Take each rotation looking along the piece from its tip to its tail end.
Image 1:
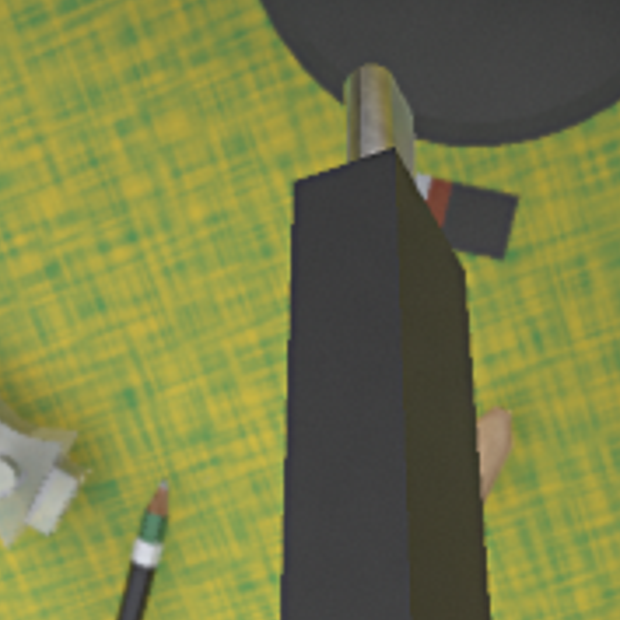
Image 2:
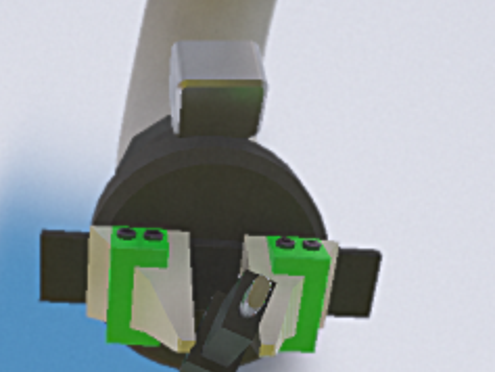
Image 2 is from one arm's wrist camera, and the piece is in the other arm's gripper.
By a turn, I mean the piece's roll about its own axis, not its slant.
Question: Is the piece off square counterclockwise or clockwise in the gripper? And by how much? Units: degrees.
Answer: Clockwise, 22°

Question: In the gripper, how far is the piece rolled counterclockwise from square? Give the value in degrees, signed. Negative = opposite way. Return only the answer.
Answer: -22
